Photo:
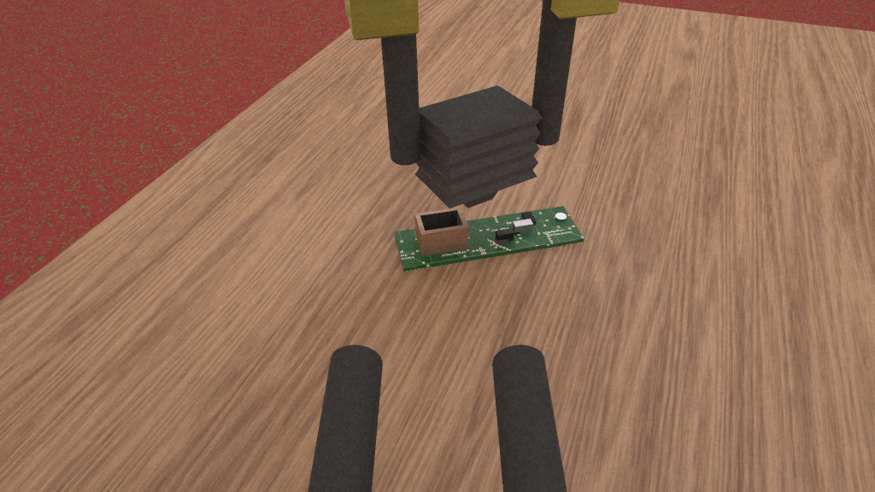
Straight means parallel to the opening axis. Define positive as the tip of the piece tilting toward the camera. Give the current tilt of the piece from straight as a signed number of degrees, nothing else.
2
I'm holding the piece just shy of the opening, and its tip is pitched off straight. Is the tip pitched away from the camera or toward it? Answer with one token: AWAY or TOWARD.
TOWARD
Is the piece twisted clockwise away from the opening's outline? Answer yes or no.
No
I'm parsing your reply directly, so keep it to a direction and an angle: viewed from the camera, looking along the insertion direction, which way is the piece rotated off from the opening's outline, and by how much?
counterclockwise 17°
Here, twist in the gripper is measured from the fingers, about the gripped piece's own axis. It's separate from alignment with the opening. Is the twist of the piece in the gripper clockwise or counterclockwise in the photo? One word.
counterclockwise
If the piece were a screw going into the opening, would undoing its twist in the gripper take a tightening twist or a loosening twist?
It would take a tightening twist of 17 degrees.
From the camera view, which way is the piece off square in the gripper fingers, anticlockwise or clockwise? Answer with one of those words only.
anticlockwise
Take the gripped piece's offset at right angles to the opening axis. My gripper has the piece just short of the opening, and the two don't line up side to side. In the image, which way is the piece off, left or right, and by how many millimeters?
Right, 16.1 mm
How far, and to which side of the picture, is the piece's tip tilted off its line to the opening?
2° to the right
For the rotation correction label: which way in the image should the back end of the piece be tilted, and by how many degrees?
Right, 2°
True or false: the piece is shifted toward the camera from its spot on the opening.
False
